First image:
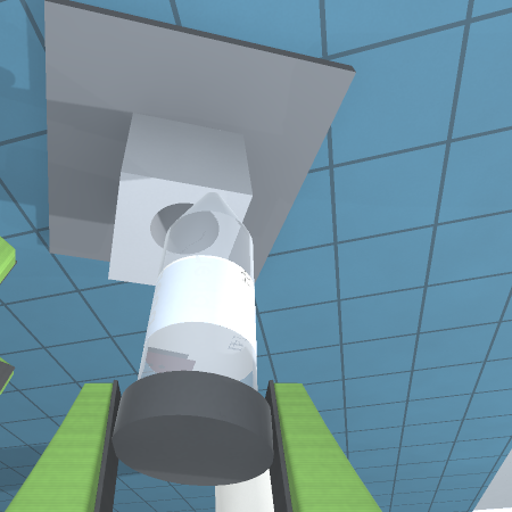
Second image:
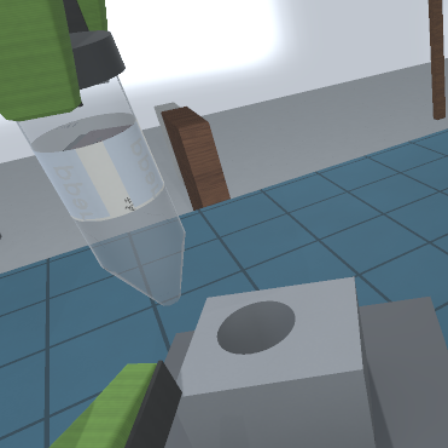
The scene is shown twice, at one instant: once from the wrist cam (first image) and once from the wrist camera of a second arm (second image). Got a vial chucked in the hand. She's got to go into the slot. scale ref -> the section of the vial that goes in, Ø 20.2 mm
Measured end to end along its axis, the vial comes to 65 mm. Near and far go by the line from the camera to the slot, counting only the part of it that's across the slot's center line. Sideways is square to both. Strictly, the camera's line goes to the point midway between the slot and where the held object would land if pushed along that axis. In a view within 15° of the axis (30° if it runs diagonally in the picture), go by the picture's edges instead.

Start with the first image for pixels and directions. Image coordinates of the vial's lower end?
[212, 200]

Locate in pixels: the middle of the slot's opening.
[184, 230]

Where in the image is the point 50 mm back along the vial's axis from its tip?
[198, 365]

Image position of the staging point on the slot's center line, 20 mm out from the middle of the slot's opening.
[183, 278]

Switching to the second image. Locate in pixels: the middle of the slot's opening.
[256, 325]

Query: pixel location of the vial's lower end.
[170, 299]

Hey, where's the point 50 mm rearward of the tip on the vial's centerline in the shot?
[81, 123]

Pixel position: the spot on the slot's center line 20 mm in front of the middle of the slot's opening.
[238, 265]

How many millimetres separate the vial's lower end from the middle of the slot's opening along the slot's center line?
10.6 mm

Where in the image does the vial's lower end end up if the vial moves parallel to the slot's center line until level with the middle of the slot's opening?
[182, 329]

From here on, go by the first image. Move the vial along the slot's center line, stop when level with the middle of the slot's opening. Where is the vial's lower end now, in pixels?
[211, 176]

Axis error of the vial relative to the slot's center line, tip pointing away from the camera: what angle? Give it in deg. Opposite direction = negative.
2.5

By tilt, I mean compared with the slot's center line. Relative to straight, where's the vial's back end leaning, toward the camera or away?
It's leaning toward the camera.

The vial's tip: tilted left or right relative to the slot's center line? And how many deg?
Right, 4.6 deg

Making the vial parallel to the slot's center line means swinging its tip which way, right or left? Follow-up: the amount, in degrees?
Left, 4.6 deg

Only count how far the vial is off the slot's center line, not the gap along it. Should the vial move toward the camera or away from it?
away

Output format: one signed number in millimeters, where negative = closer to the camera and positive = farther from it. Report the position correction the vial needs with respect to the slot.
19.9
